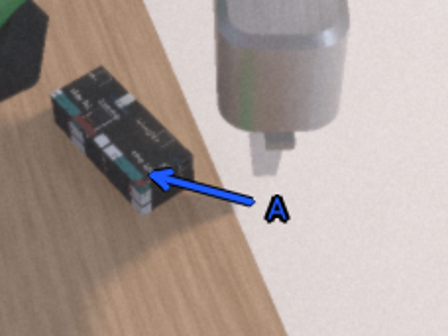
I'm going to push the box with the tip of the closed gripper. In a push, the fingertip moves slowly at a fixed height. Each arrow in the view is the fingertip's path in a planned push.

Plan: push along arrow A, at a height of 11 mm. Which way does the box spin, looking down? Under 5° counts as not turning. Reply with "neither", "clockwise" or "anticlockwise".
clockwise
